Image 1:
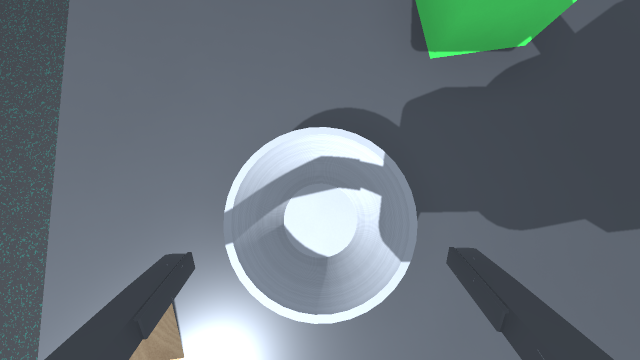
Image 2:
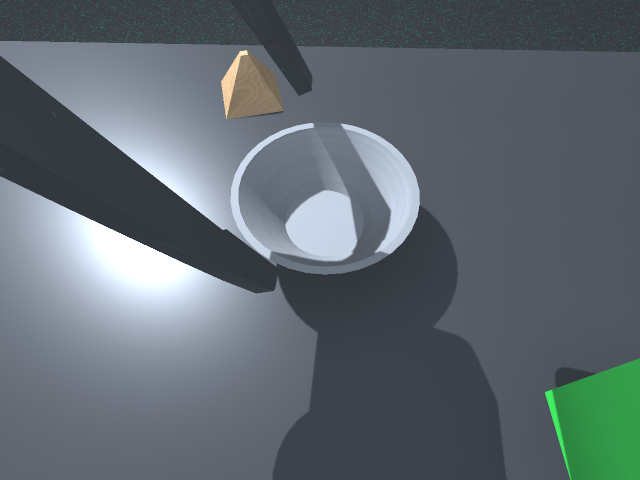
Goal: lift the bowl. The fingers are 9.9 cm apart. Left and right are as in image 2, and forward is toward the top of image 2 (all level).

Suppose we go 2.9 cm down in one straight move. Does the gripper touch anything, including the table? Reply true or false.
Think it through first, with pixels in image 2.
Path of the gripper's tip: (291, 169) to (294, 208)
Height above the table: 4.3 cm to 1.4 cm
Nothing is in the way.
Answer: false
